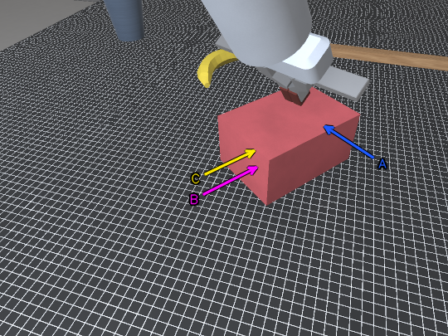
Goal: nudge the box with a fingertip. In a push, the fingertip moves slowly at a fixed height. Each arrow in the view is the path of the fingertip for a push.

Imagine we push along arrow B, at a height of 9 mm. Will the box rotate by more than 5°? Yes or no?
No
